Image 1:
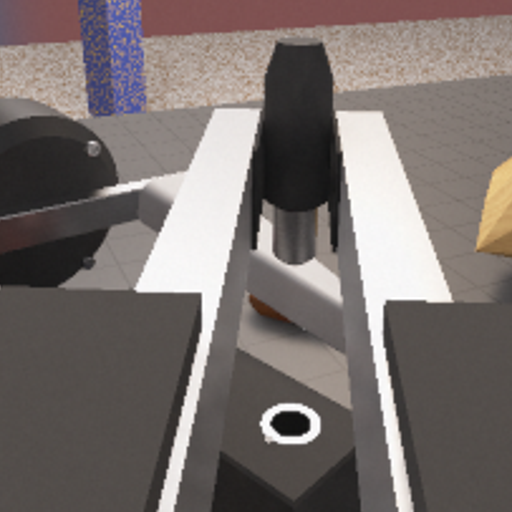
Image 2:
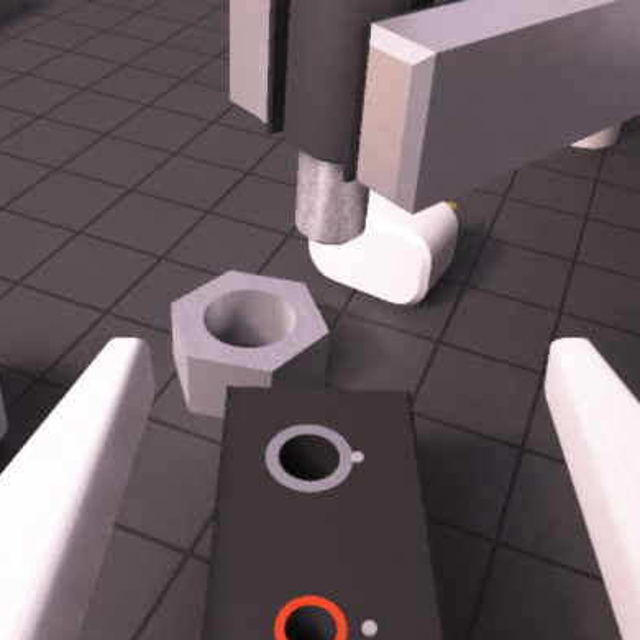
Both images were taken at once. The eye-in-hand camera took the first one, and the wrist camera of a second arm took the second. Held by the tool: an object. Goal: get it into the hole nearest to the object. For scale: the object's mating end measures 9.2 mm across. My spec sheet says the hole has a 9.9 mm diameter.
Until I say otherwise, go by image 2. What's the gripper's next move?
It's lined up and straight, so push it straight in.

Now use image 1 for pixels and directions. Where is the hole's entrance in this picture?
(291, 423)

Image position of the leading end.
(294, 258)

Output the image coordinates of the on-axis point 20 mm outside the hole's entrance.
(293, 352)

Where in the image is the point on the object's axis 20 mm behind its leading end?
(296, 169)

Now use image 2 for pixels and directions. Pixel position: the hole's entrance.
(309, 457)

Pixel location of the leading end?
(329, 231)

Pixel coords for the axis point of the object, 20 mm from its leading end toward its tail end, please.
(342, 88)

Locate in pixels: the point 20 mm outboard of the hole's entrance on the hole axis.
(317, 364)

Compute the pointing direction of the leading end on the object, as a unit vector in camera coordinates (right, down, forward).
[-0.09, 0.81, 0.58]

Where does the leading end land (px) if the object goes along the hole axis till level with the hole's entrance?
(310, 458)

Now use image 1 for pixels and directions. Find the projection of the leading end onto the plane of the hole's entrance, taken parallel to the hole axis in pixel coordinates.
(289, 423)
